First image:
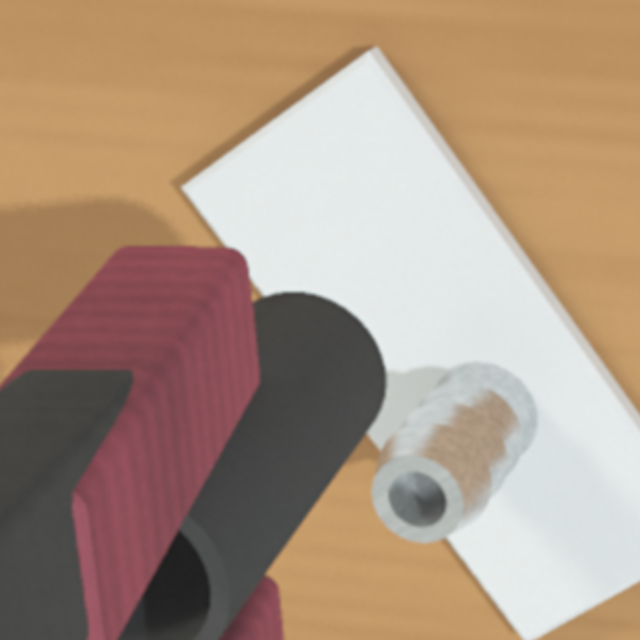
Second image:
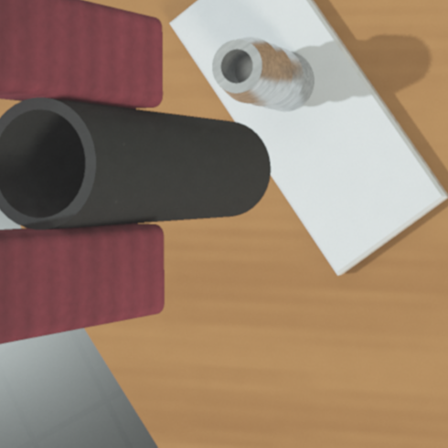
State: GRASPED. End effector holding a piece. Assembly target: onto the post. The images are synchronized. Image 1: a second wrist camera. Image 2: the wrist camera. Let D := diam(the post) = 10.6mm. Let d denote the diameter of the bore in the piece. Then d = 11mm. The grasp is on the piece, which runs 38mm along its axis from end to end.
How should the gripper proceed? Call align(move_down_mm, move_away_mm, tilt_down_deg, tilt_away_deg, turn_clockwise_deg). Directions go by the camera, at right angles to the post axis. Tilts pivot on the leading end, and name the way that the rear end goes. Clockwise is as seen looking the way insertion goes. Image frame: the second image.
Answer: align(-15.0, 7.3, -1, -4, 0)
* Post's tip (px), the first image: [417, 499]
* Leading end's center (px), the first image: [304, 371]
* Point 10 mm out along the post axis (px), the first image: [378, 549]
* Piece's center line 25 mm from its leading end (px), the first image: [196, 499]
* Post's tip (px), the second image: [236, 66]
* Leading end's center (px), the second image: [228, 168]
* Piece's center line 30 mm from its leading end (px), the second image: [89, 165]
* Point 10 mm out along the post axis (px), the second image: [207, 56]
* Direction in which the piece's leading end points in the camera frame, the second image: [0.27, -0.01, 0.96]
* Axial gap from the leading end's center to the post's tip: 12.1 mm
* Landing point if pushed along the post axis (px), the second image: [263, 171]
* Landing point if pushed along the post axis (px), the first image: [357, 319]
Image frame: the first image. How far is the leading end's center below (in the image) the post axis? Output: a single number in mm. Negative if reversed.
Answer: -16.2
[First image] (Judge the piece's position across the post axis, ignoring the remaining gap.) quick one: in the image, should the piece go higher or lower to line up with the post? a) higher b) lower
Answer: b
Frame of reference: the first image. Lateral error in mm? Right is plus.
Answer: -4.2 mm
